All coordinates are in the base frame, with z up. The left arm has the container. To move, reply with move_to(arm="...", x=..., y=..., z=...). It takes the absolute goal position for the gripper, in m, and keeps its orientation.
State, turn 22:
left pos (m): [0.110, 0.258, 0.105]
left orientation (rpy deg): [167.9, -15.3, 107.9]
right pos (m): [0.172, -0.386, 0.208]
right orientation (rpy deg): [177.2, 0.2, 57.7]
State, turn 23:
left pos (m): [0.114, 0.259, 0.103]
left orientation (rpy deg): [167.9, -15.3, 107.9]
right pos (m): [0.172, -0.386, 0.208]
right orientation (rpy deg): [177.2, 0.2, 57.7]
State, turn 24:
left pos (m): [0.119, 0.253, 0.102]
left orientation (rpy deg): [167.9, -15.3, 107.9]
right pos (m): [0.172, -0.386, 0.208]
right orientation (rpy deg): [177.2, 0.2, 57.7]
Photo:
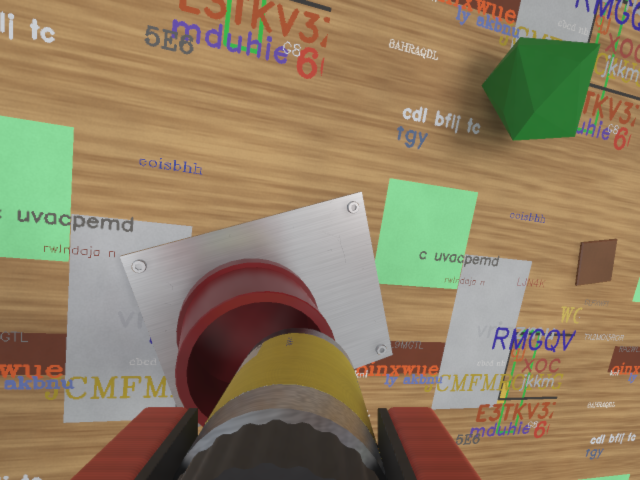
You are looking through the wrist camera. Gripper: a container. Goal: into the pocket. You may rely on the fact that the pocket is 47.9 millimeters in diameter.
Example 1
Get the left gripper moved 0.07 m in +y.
move_to(arm="left", x=0.119, y=0.323, z=0.102)

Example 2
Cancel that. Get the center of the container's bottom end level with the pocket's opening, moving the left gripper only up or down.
move_to(arm="left", x=0.119, y=0.253, z=0.094)

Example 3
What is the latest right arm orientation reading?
[177.2, 0.2, 57.7]
